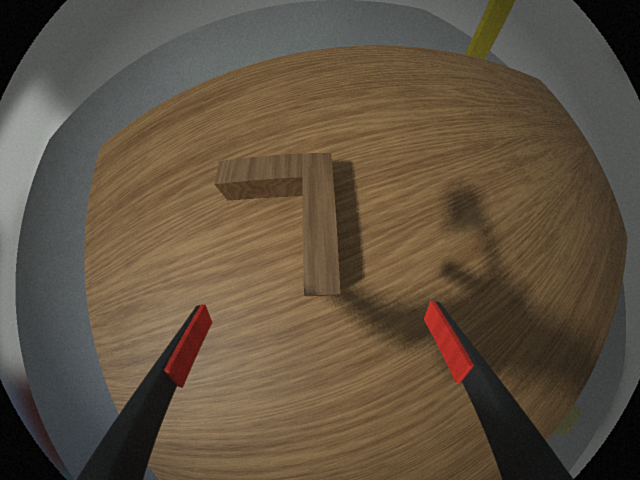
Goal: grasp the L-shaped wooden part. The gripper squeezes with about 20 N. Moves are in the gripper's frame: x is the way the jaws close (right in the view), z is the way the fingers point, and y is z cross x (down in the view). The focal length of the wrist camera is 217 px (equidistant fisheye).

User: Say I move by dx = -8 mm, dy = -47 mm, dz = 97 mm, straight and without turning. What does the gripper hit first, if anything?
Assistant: The L-shaped wooden part
